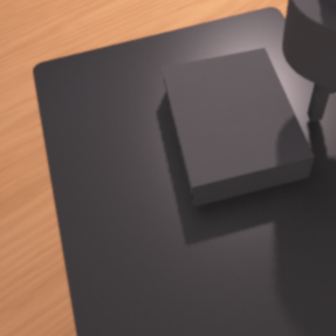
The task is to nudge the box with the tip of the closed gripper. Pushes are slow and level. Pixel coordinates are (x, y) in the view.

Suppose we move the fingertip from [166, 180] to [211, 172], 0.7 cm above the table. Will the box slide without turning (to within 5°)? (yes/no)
no
